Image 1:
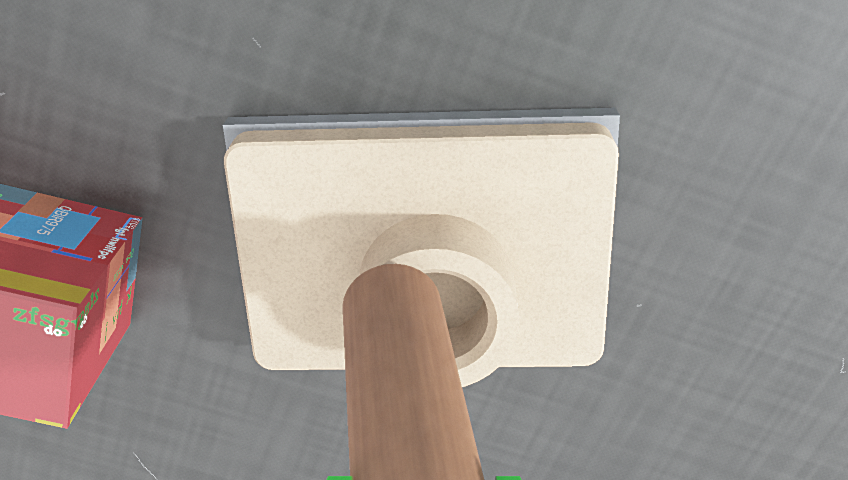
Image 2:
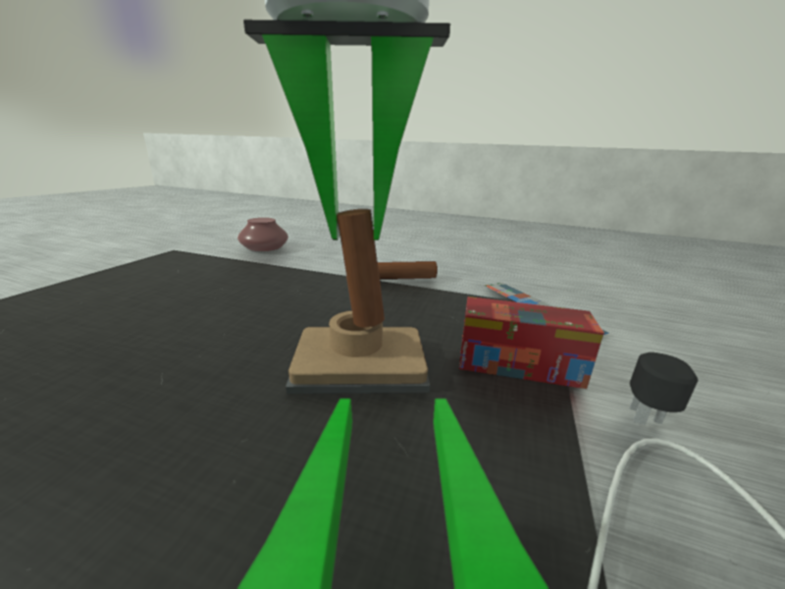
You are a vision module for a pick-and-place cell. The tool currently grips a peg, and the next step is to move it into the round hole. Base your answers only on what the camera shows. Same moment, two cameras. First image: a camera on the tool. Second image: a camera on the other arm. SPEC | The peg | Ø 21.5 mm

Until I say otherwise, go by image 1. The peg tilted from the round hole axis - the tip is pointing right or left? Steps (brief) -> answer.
Tip at (391, 306)
50 mm back along its center line: (414, 463)
If it were straight, that would be at (374, 465)
The difference has a component of 39.7 px right
At about 5.99 px/mm, that's 39.7 / 5.99 = 6.6 mm
Its rear end leans asin(6.6 / 50) = 8° that way, so its tip points left
Answer: Left
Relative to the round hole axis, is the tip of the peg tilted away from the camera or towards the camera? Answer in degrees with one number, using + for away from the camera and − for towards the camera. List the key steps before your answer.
Tip at (391, 306)
50 mm back along its center line: (414, 463)
If it were straight, that would be at (374, 465)
The difference has a component of 2.6 px towards the camera
At about 4.59 px/mm, that's 2.6 / 4.59 = 0.6 mm
Its rear end leans asin(0.6 / 50) = 1° that way, so its tip points away from the camera
Answer: 1
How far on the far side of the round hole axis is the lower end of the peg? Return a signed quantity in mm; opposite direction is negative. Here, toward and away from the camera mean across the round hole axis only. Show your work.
Image 1: tip at (391, 306), round hole at (435, 322)
Image 2: tip at (369, 319), round hole at (356, 322)
Let g be the gap along the axis, d the offset away from image 1's camera, and s the offset to the right in image 1
s ≈ -10.0 mm
In image 1 it looks -3.2 mm out along the axis: 0.54 g + 0.84 d + 0.04 s = -3.2
In image 2 it looks 1.3 mm out along the axis: 0.89 g + 0.45 d + 0.06 s = 1.3
Solving: g = 5.7 mm, d = -7.0 mm
Answer: -7.0
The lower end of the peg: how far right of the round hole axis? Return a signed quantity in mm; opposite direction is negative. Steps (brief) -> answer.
Tip at (391, 306), round hole at (435, 322)
Gap along the axis ≈ 5.7 mm
Pushed straight in, it lands at (393, 293)
Its miss has a component of 44.0 px left
Scale that way ≈ 4.42 px/mm
Offset = 44.0 / 4.42 = 10.0 mm
Answer: -10.0
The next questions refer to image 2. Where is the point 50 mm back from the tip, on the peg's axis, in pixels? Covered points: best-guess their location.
(359, 250)
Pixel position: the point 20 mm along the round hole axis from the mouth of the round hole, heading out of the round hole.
(356, 296)
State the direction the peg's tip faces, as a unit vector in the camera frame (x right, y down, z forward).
[0.10, 0.91, 0.40]
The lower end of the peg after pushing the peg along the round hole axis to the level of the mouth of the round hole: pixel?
(369, 327)
